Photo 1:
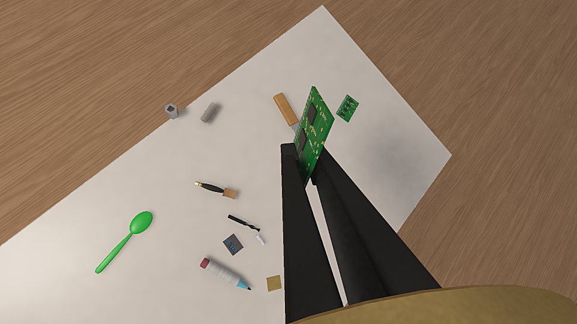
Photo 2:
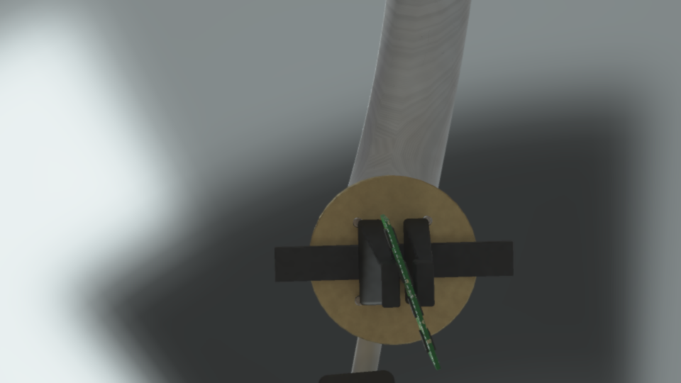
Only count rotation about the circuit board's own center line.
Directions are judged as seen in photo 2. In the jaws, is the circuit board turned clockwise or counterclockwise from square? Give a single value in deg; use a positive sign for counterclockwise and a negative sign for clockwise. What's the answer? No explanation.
+18

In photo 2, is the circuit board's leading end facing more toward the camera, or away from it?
toward
